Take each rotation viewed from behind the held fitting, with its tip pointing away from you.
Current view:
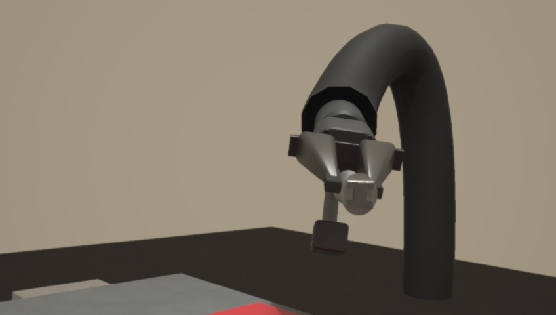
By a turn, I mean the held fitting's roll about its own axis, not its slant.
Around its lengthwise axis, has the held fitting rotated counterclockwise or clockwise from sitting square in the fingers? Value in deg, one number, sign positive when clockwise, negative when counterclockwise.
+5
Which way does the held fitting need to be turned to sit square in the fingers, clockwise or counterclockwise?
counterclockwise
